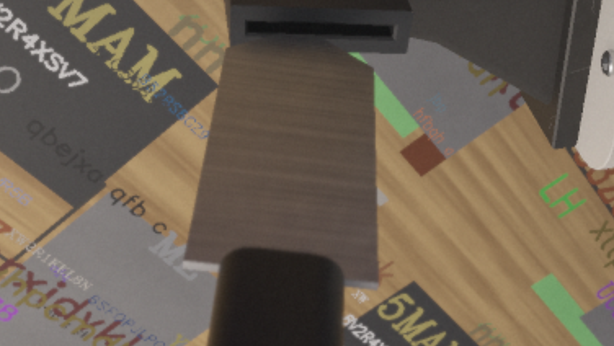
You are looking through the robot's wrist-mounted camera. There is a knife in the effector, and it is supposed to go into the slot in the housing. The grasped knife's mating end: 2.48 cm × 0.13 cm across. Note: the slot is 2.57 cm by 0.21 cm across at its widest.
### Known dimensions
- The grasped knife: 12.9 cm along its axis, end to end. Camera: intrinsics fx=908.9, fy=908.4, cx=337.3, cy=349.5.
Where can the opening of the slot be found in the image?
(321, 30)
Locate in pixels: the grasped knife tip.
(302, 37)
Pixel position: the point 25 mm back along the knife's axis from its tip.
(295, 118)
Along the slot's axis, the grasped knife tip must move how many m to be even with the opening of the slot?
0.001 m
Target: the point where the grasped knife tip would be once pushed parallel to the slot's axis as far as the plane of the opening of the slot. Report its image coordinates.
(301, 35)
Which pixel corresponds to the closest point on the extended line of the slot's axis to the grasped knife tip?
(322, 32)
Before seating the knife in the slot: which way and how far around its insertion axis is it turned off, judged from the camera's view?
clockwise 2°
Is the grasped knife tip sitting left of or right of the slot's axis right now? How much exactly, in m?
0.004 m left
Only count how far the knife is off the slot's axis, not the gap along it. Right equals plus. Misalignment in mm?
-4 mm
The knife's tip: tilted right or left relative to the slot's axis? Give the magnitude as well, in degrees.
9° right
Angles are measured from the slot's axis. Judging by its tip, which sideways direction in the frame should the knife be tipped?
Left
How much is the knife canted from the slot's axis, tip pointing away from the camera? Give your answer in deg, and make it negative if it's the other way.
2
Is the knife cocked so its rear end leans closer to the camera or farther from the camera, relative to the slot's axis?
Closer
